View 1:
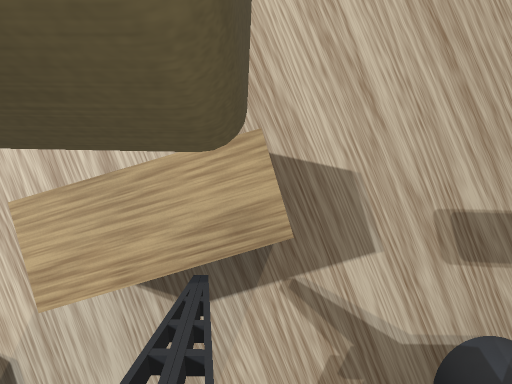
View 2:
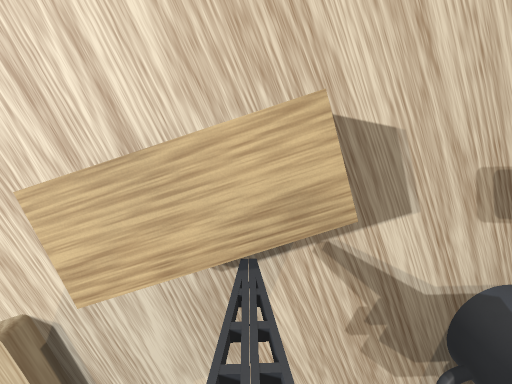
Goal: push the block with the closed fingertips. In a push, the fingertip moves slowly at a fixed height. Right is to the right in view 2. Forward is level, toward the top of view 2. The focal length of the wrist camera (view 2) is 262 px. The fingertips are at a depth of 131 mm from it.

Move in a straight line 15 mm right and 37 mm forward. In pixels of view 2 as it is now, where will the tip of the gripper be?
(280, 192)

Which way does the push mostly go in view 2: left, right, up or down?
up

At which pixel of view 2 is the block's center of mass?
(204, 189)

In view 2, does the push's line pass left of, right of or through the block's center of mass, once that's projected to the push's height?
Right of it

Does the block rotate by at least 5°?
Yes

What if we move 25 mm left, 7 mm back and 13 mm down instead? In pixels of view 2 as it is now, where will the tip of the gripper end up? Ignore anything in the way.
(203, 266)

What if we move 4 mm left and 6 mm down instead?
(240, 259)

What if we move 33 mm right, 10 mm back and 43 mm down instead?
(297, 246)

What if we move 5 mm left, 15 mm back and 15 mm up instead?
(237, 310)

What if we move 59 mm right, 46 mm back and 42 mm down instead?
(332, 293)
